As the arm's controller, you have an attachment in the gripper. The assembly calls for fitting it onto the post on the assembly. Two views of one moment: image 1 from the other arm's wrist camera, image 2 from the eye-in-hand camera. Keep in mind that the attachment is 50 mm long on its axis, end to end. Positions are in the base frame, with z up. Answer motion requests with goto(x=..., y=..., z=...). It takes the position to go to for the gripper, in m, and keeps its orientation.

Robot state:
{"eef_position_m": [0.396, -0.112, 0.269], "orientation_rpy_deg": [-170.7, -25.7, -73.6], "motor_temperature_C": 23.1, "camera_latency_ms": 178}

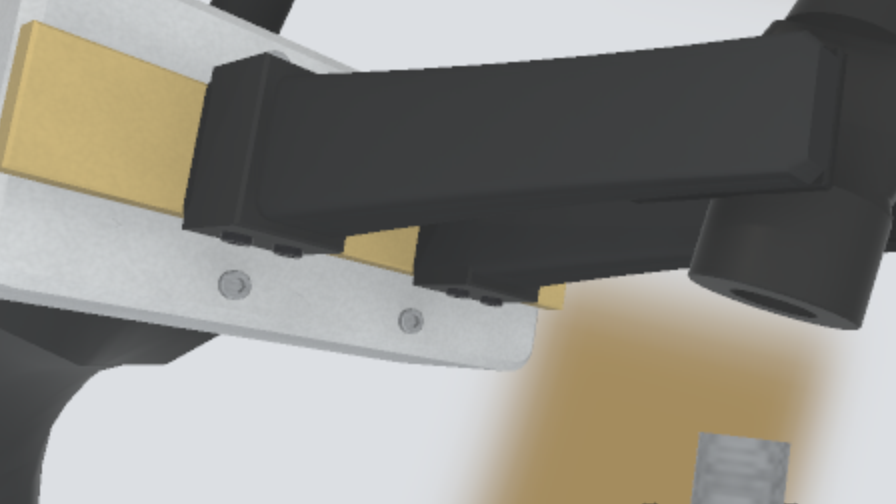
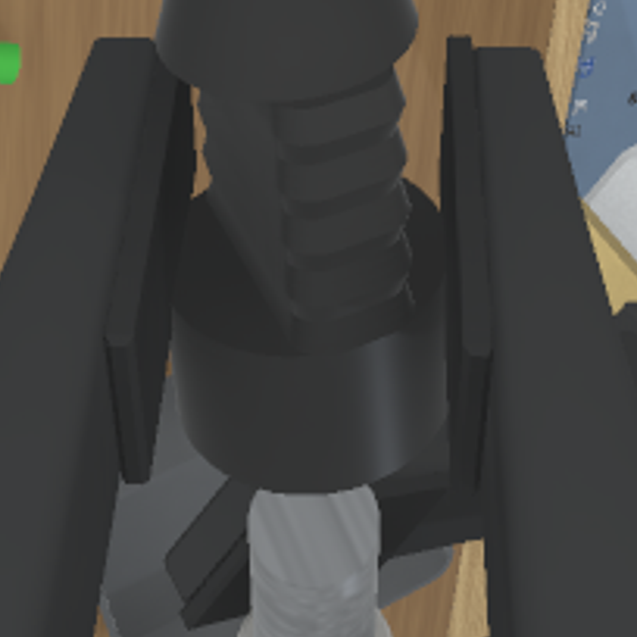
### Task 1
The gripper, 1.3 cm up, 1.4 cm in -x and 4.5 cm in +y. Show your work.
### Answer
Now at [0.396, -0.112, 0.269]
Move by [-0.014, 0.045, 0.013]
x: 0.396 - 0.014 = 0.382
y: -0.112 + 0.045 = -0.067
z: 0.269 + 0.013 = 0.282
=> goto(x=0.382, y=-0.067, z=0.282)
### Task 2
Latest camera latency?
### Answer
178 ms
